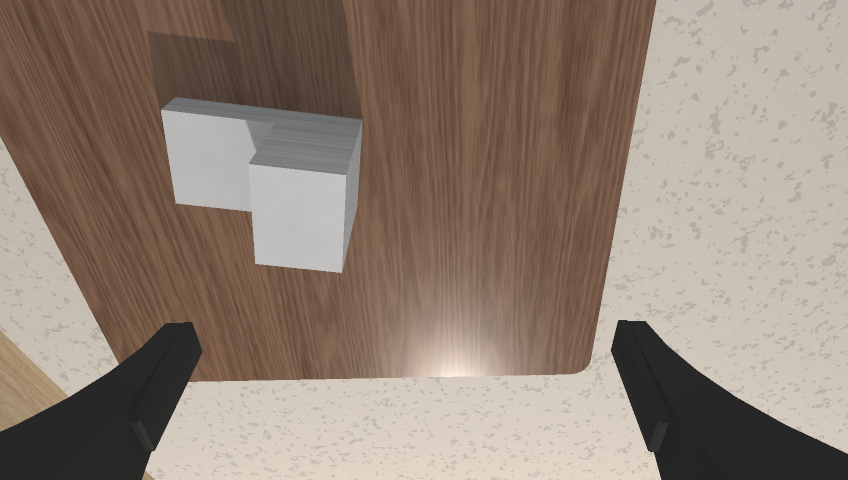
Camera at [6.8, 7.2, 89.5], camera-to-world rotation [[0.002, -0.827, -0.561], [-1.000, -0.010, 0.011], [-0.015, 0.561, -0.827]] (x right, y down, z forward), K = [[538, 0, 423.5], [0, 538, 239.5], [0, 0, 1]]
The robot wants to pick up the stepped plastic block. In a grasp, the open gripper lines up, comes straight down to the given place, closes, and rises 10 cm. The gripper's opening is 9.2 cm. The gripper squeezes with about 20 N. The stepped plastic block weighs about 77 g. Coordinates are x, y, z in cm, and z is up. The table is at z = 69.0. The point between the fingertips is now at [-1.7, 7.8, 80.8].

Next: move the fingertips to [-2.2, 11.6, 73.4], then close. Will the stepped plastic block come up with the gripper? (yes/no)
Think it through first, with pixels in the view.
Open fingertips: [170, 192] and [438, 189]
Their height above the table: 4.4 cm
Way in: clear.
The fingers overlap it by 0.4 cm from their tips.
Width at the pads: 3.2 cm
Once gripped, the pads press on it about 10° from head-on.
Weight: about 77 g
Center of mass: [287, 179], 1.4 cm horizontally from the middle of where it's gripped
The pads can hold that.
Answer: yes
